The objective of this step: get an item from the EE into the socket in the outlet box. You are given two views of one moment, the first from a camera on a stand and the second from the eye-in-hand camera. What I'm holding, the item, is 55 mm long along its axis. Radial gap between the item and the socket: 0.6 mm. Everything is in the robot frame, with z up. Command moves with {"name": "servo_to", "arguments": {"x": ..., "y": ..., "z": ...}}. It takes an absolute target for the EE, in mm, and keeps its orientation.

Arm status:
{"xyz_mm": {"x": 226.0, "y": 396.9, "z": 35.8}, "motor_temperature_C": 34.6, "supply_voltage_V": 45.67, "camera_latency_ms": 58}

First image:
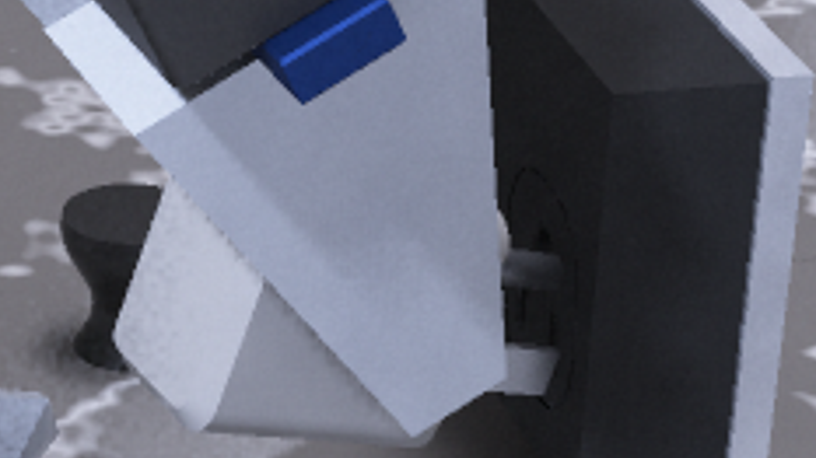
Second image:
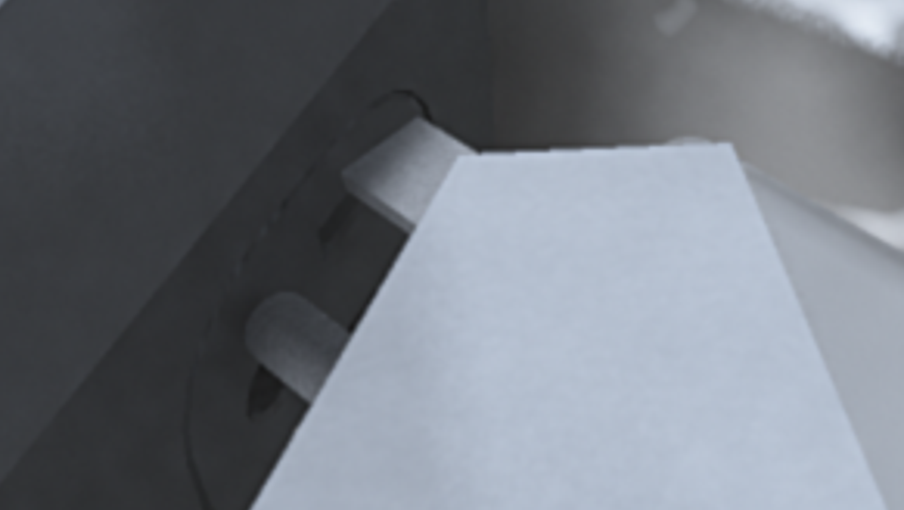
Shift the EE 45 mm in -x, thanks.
{"name": "servo_to", "arguments": {"x": 181.0, "y": 396.9, "z": 35.8}}
